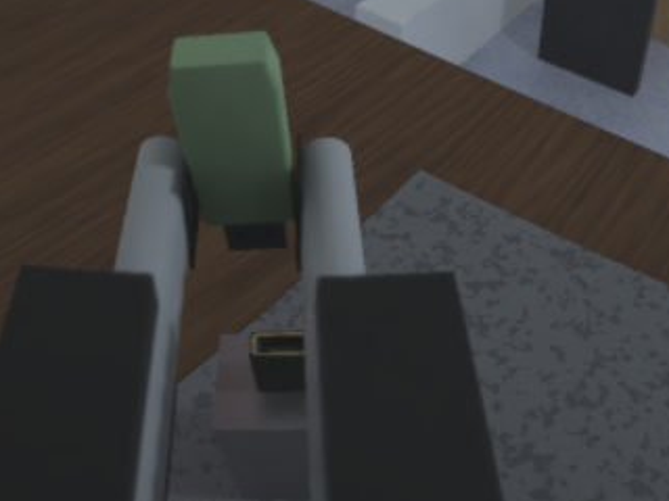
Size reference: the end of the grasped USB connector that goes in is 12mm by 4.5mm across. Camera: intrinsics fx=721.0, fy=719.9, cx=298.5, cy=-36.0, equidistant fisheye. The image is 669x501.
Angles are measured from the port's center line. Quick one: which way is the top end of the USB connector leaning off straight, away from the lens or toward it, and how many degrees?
Toward the lens, 5°
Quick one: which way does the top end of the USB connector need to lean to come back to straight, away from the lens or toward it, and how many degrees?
Away from the lens, 5°
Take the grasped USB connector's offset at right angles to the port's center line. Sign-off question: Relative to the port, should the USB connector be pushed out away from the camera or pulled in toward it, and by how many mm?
Out away from the camera, 2.7 mm
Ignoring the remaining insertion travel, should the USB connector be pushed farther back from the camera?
Yes.
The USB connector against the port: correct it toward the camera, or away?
away
